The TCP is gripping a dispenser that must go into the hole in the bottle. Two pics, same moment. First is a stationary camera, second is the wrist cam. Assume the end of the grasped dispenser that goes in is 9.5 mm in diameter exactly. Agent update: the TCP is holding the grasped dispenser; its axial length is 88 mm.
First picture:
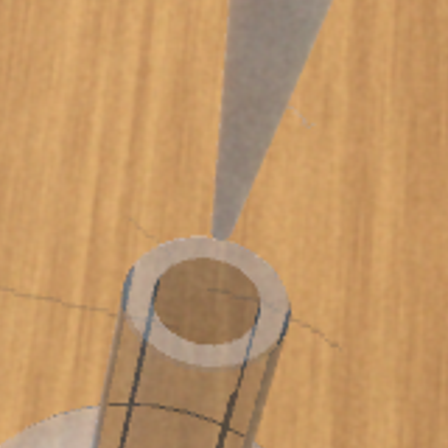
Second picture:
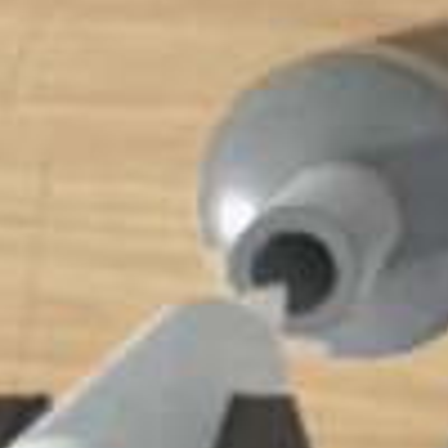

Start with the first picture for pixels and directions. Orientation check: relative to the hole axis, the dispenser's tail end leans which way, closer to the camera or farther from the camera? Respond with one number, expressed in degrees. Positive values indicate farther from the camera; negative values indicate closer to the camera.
0
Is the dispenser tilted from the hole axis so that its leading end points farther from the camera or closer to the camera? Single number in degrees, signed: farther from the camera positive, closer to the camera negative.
0
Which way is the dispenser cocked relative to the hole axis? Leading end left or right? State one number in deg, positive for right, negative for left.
0
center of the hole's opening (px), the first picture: (206, 301)
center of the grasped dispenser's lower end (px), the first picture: (221, 232)
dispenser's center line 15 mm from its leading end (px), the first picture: (248, 123)
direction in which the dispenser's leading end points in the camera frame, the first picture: [-0.02, 0.51, 0.86]
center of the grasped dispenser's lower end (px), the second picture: (278, 291)
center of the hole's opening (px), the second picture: (294, 273)
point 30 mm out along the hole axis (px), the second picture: (245, 327)
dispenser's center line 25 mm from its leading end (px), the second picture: (236, 340)
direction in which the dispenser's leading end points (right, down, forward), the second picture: [-0.01, -0.22, 0.97]
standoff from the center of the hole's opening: 10.2 mm
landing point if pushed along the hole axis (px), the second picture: (293, 274)
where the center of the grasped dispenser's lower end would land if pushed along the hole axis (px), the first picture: (204, 300)
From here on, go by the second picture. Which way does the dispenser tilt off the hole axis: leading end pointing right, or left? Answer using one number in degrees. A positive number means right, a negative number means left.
0
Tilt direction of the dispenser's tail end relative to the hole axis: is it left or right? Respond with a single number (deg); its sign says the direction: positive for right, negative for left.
0
